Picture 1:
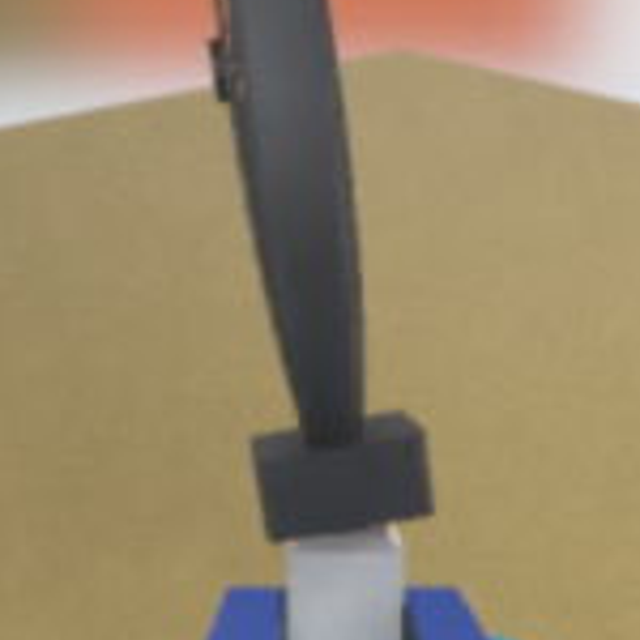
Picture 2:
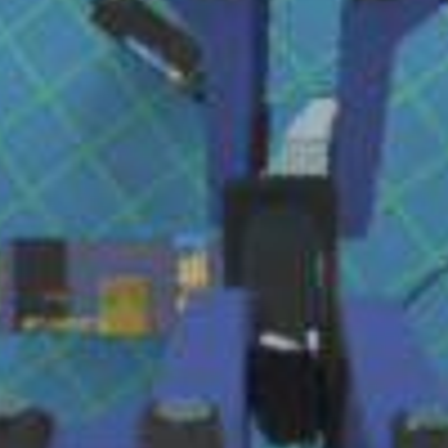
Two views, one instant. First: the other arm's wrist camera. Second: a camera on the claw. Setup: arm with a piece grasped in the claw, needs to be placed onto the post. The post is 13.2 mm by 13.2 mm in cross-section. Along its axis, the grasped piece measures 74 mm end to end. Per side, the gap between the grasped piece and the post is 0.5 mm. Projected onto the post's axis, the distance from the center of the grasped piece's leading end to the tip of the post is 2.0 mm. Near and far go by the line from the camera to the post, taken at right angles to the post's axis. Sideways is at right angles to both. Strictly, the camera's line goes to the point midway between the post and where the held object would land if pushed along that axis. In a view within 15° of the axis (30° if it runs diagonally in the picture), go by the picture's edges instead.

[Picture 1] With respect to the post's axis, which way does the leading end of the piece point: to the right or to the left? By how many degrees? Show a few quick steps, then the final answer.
Leading end at (344, 512)
50 mm back along its center line: (271, 30)
If it were straight, that would be at (351, 22)
The difference has a component of 80.2 px to the left
At about 9.93 px/mm, that's 80.2 / 9.93 = 8.1 mm
Its rear end leans asin(8.1 / 50) = 9° that way, so its leading end points to the right
Final answer: Right, 9°

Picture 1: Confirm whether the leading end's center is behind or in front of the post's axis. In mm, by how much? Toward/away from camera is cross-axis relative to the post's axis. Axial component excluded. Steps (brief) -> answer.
Picture 1: leading end at (344, 512), post at (344, 525)
Picture 2: leading end at (278, 229), post at (279, 237)
Let g be the gap along the axis, d the offset away from picture 1's camera, and s the offset to the right in picture 1
s ≈ 0.0 mm
In picture 1 it looks 1.5 mm out along the axis: 0.97 g + 0.24 d = 1.5
In picture 2 it looks -1.1 mm out along the axis: 0.28 g + 0.87 d + 0.4 s = -1.1
Solving: g = 2.0 mm, d = -1.9 mm
Final answer: In front, 1.9 mm

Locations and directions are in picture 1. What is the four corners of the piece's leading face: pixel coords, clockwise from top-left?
(262, 509), (411, 482), (437, 516), (267, 545)

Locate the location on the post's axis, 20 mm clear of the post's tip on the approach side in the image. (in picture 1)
(346, 351)

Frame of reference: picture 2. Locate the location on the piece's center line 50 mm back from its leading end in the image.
(285, 326)

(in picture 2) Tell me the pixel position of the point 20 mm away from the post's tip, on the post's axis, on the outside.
(261, 268)

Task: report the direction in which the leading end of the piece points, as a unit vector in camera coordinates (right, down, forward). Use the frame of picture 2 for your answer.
[0.03, -0.36, 0.93]

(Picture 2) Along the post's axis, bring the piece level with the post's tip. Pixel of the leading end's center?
(280, 226)

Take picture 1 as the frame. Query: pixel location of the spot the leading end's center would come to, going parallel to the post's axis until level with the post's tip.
(343, 529)
